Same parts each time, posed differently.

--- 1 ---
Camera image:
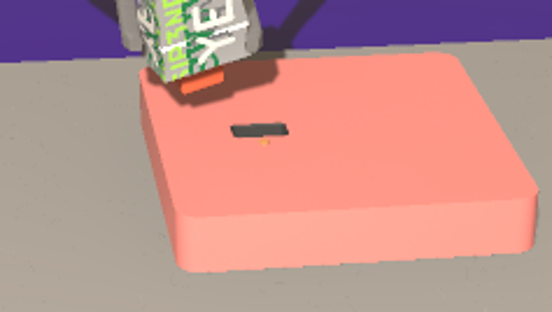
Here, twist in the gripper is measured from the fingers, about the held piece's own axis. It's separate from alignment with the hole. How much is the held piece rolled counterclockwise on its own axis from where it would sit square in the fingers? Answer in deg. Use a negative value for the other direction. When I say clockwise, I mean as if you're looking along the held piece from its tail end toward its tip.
19

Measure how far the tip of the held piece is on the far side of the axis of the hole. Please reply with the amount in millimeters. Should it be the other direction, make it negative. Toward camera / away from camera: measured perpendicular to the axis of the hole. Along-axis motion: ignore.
4.6

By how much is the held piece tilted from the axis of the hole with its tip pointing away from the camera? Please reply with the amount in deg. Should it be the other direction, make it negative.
11

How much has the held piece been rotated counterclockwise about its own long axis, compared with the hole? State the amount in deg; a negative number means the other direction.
18
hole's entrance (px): (259, 130)
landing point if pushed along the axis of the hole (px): (199, 120)

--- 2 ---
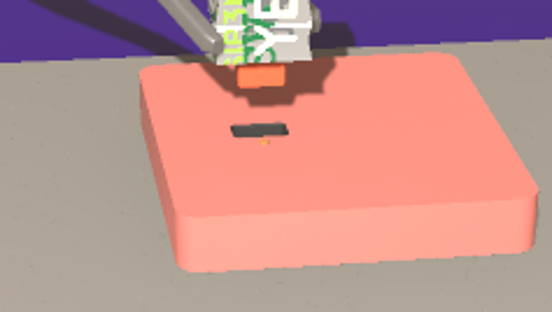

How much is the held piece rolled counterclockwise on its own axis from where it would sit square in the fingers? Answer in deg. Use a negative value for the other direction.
-24

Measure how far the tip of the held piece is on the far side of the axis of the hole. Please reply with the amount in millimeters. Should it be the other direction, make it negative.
-0.1

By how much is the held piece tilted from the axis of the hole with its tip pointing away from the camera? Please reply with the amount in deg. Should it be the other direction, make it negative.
0

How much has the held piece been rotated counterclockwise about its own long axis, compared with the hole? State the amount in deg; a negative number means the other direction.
0
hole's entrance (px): (259, 130)
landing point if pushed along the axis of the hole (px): (260, 130)

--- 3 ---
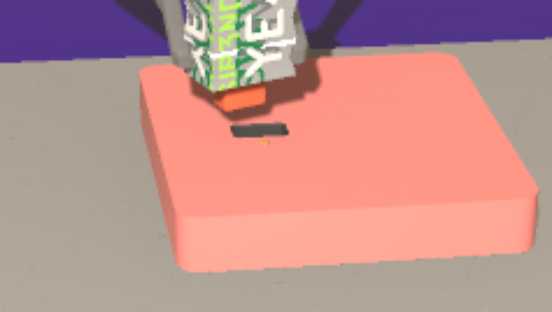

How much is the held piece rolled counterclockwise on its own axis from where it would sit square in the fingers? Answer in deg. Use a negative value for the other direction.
22

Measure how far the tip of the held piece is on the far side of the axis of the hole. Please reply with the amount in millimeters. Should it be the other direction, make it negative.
-0.7

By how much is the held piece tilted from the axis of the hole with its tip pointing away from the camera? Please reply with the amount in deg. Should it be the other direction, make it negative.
1

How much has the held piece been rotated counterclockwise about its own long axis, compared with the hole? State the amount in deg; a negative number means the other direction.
22
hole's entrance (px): (259, 130)
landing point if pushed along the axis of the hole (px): (239, 131)

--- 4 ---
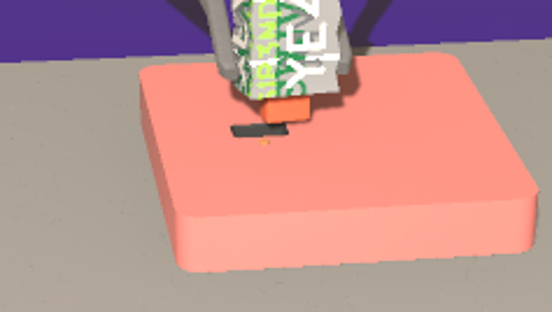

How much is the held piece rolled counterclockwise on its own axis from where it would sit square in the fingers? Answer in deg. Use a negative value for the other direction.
12

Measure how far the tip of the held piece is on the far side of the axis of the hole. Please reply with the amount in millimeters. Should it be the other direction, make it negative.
2.1

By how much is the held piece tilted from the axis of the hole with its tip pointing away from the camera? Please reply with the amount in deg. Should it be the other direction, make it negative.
-5

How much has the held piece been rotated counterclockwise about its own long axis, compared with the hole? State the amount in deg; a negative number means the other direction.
12
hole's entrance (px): (259, 130)
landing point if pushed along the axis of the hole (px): (284, 126)

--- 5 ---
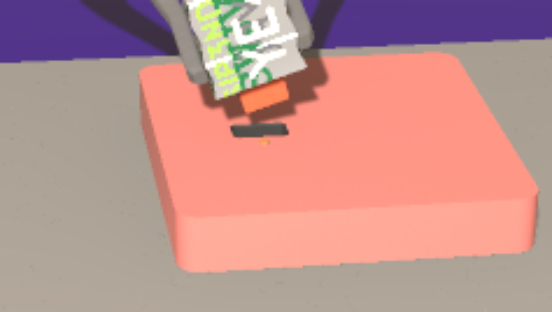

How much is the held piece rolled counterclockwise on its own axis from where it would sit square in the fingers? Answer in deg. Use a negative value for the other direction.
2

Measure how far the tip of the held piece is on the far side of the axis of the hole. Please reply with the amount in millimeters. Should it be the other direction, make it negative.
-2.2

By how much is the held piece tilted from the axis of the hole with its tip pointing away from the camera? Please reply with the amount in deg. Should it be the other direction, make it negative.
2

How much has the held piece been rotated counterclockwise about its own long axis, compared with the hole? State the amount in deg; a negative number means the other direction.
2
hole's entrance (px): (259, 130)
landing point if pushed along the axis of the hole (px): (265, 134)

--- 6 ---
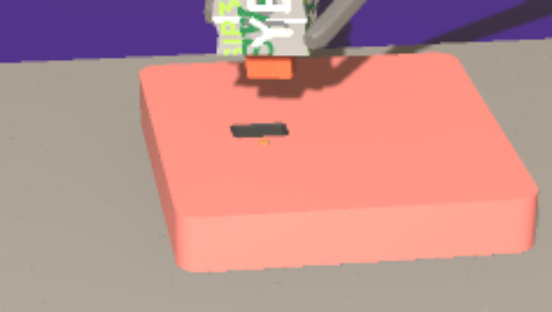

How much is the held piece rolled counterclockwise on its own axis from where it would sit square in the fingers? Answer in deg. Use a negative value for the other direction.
17

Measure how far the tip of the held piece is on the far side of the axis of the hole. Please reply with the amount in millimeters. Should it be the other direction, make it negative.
4.0

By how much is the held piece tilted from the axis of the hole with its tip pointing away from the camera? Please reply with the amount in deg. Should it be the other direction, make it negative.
1

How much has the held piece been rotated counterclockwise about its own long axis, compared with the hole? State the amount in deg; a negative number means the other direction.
-22
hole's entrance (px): (259, 130)
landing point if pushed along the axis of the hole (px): (272, 121)
